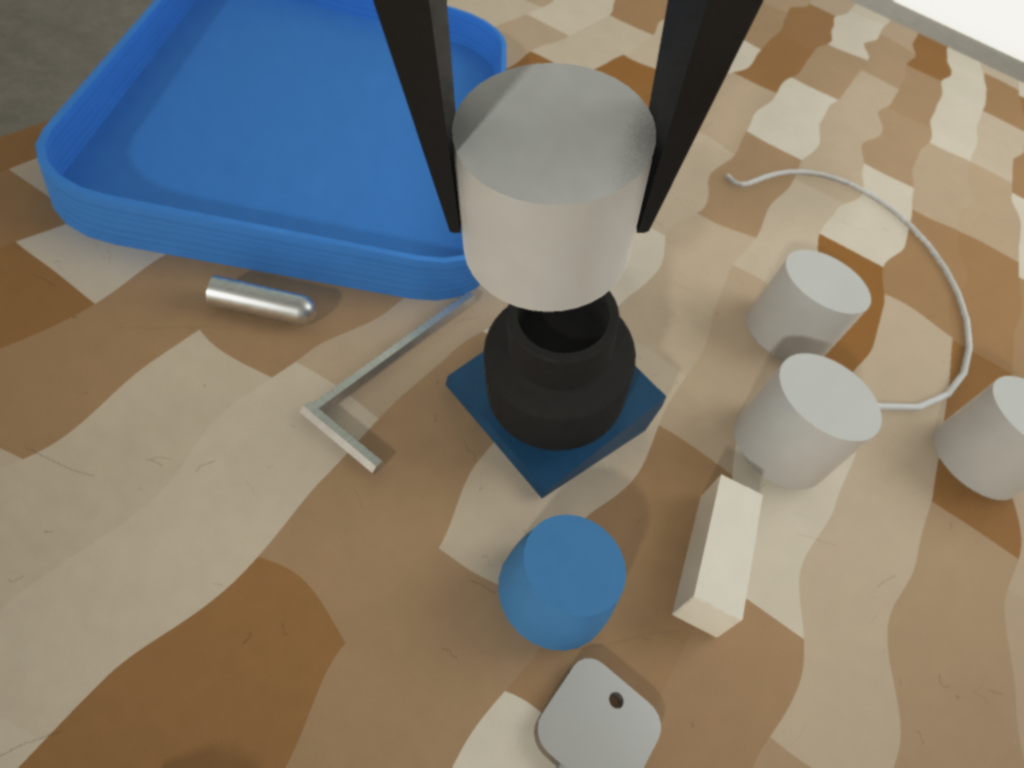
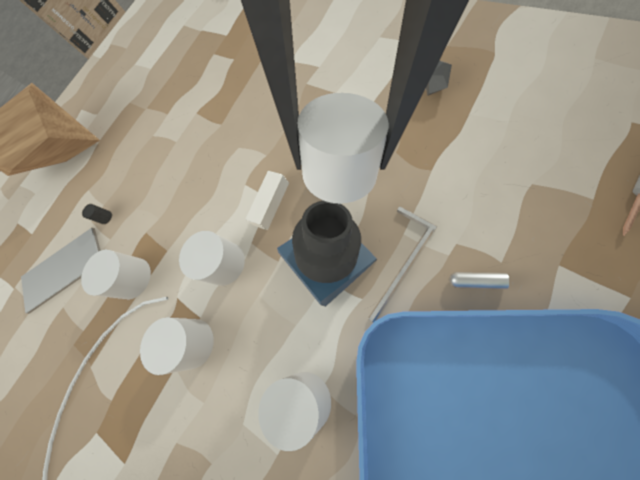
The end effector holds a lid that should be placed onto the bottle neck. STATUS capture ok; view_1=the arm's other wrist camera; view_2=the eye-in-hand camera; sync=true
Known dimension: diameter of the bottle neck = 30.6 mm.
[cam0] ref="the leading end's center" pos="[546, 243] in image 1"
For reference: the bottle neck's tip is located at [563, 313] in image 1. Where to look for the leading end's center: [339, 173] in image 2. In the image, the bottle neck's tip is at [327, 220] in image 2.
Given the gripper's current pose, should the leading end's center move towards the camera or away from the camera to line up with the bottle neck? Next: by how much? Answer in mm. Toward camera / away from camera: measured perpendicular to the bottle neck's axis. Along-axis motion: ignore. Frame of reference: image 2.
towards, 5 mm

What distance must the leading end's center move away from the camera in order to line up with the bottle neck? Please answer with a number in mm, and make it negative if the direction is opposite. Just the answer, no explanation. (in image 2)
-5

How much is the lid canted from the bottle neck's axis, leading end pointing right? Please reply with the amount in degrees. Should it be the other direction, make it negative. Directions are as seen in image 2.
0.4

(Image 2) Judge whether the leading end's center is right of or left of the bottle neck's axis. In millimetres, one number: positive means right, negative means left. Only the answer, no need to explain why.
6

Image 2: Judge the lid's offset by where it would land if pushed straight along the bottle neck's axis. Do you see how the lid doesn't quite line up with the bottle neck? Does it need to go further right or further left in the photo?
It needs to go further left.

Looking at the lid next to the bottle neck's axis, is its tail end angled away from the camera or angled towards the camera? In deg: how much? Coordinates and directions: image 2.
towards, 1.2 deg
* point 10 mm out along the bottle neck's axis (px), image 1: [565, 291]
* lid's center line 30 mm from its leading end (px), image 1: [553, 134]
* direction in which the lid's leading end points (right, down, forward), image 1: [0.00, 0.48, 0.88]
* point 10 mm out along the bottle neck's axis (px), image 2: [327, 210]
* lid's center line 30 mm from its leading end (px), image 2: [342, 124]
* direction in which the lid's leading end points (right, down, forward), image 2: [0.00, 0.48, 0.88]
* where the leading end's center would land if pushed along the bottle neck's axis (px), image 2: [336, 213]
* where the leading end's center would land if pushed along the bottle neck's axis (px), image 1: [542, 328]
